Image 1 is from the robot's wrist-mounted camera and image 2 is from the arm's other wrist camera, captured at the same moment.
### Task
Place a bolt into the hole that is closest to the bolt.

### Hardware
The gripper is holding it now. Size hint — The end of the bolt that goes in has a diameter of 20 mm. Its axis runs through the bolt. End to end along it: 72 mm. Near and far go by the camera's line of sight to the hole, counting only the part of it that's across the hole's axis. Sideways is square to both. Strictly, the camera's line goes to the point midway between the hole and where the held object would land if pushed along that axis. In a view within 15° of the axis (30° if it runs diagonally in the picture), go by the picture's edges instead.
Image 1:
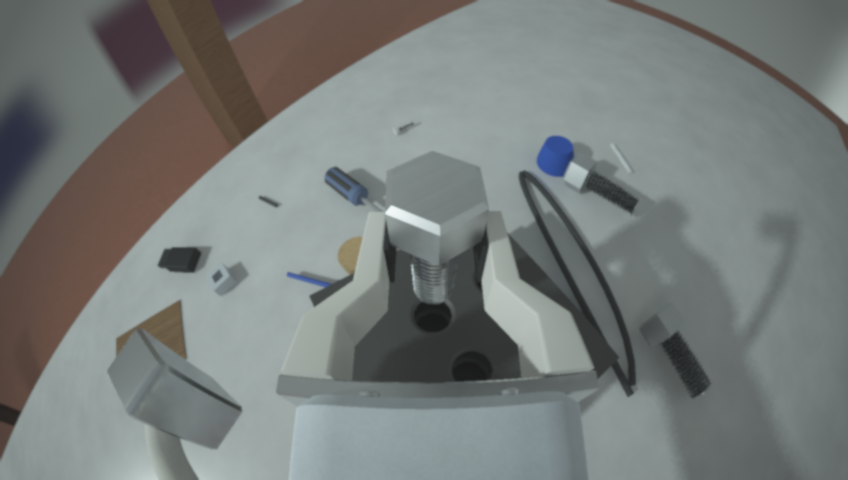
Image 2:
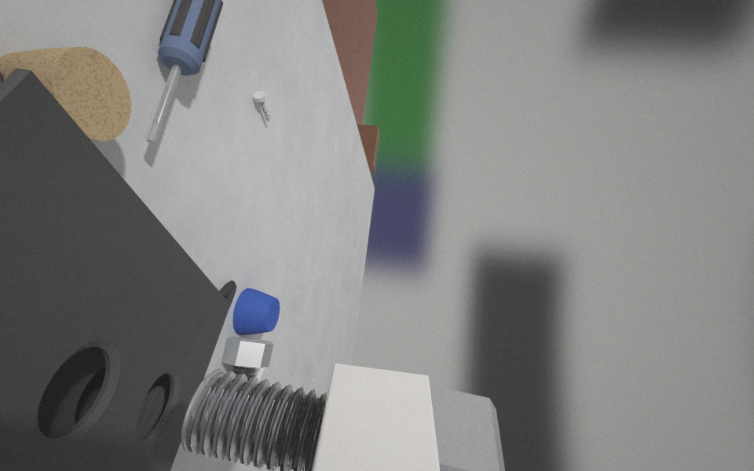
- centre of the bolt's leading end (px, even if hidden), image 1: (433, 286)
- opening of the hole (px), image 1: (432, 314)
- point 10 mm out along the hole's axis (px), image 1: (433, 306)
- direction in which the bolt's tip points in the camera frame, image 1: [0.01, 0.55, 0.83]
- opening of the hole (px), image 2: (83, 391)
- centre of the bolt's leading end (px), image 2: (202, 408)
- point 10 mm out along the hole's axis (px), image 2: (122, 397)
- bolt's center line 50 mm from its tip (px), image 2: (395, 451)
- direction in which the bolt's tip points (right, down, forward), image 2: [-0.98, -0.19, 0.06]
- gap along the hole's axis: 30.3 mm
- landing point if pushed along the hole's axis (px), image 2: (86, 388)
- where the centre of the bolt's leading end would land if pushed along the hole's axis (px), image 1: (433, 312)
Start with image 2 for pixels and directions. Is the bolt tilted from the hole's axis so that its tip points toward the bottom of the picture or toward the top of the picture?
up
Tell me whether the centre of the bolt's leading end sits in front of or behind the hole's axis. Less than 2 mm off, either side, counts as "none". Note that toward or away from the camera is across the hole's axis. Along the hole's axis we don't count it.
none
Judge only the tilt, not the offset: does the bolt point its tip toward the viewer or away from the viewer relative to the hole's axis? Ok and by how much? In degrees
away, 2 degrees
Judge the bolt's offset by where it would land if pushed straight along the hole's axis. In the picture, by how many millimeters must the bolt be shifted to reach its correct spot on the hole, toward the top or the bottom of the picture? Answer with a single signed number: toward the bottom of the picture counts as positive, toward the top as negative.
+0.7 mm
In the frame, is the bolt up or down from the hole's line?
It's up from the line in the frame.
